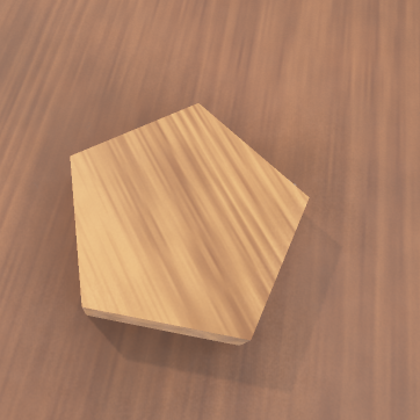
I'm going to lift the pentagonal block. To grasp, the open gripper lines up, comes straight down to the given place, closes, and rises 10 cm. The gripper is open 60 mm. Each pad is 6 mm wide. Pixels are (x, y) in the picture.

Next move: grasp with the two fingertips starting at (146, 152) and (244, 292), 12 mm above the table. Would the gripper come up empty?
Yes.
